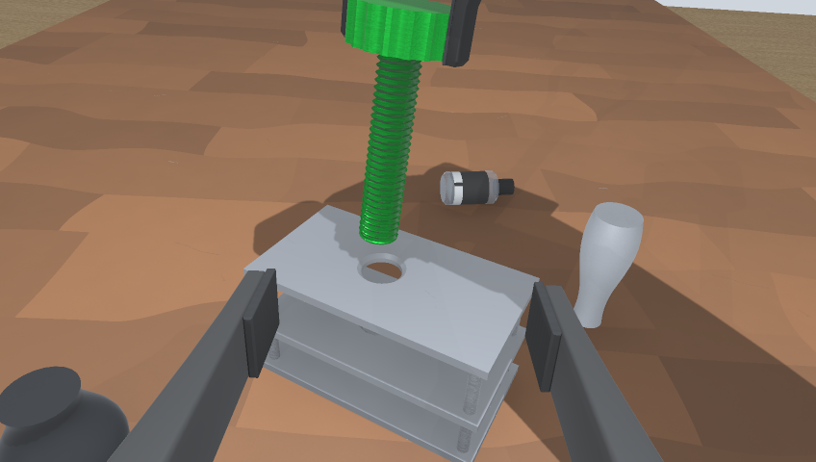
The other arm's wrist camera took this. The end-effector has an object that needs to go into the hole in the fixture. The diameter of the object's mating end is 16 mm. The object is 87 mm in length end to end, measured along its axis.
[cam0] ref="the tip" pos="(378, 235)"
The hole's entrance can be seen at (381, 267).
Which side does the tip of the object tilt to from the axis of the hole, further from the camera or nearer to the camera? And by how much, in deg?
Nearer, 5.5°
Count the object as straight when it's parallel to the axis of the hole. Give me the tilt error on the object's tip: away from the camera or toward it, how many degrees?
Toward the camera, 5.5°
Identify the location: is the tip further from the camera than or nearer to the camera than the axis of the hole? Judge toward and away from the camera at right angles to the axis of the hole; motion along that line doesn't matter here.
Further
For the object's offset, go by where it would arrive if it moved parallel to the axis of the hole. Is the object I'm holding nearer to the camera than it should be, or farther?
It's farther than it should be.
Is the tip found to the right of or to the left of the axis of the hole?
Left
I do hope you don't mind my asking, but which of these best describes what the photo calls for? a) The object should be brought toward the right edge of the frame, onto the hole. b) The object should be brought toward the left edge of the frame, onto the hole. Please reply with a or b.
a
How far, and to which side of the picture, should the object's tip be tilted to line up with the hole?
5.0° to the right
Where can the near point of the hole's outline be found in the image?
(381, 281)
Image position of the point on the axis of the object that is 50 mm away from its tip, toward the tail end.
(393, 114)
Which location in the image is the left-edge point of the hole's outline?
(361, 267)
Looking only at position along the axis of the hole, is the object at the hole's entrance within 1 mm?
No
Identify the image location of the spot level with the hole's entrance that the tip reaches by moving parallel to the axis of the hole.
(377, 258)
